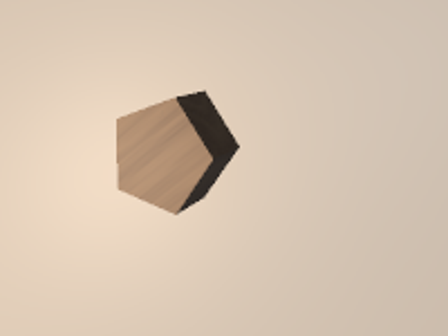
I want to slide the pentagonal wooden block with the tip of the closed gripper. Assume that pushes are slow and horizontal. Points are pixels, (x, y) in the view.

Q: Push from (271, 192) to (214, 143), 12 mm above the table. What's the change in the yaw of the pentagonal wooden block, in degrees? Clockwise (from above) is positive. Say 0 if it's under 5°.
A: -23
